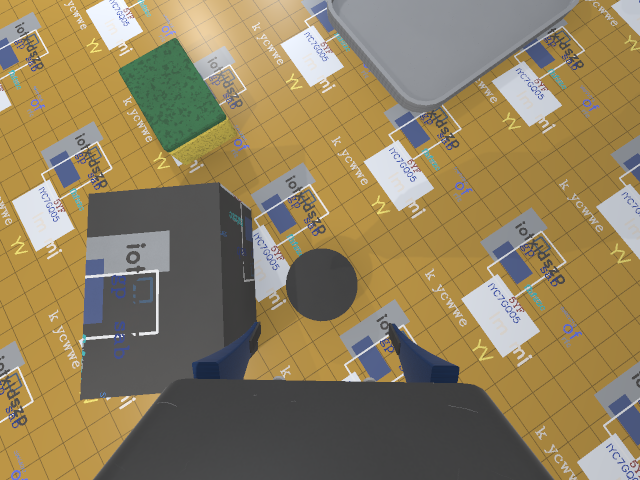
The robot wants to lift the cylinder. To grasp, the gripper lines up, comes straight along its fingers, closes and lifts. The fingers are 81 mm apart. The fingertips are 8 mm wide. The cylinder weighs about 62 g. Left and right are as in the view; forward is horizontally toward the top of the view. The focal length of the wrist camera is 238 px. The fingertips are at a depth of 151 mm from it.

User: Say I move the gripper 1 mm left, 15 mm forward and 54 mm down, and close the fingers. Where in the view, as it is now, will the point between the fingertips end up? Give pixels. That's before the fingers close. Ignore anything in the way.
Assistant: (322, 294)

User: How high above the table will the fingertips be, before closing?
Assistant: 28 mm

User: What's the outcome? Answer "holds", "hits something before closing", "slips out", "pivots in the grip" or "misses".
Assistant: misses

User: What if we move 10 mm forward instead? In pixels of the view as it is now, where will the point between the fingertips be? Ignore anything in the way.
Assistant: (324, 311)

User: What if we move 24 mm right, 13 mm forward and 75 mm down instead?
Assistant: (349, 295)

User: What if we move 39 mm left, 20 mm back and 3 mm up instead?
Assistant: (260, 362)

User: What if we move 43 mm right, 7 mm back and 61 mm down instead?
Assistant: (373, 319)
